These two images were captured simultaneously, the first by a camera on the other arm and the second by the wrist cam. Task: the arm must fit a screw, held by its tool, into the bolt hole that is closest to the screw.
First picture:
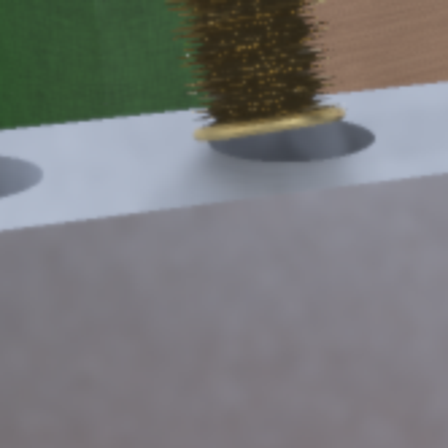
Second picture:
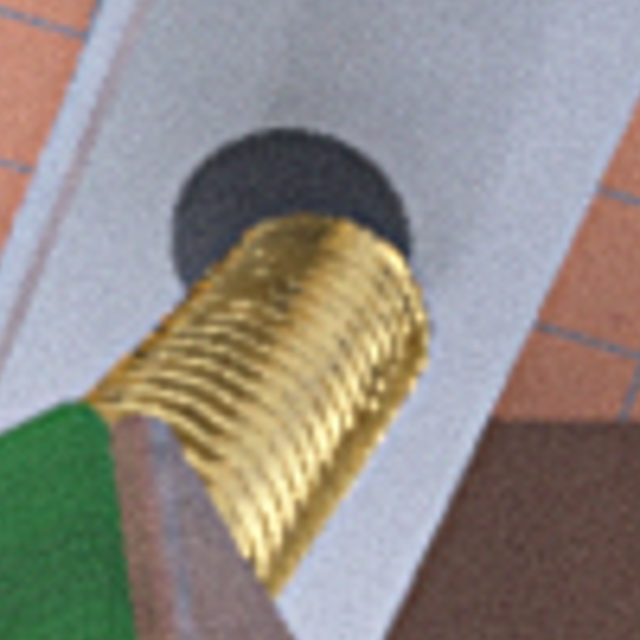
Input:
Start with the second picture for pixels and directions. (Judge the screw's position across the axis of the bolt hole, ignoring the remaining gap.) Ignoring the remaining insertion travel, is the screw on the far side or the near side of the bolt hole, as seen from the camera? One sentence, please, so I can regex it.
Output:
It is on the far side.

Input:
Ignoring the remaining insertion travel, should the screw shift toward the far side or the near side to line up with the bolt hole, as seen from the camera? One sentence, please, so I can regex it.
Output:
It should shift toward the near side.

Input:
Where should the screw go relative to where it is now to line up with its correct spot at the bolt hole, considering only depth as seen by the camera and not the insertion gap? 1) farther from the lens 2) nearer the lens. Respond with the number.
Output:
2

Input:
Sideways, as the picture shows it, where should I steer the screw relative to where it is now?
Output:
Further left

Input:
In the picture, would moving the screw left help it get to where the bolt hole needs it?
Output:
Yes

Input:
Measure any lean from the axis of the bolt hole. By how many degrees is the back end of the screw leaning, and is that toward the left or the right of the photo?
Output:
15.1°, toward the left.

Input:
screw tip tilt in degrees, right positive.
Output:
15.1

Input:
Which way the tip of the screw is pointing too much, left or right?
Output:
It points too much to the right.

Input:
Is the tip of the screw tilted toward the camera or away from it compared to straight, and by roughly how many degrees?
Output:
Away from the camera, 2.8°
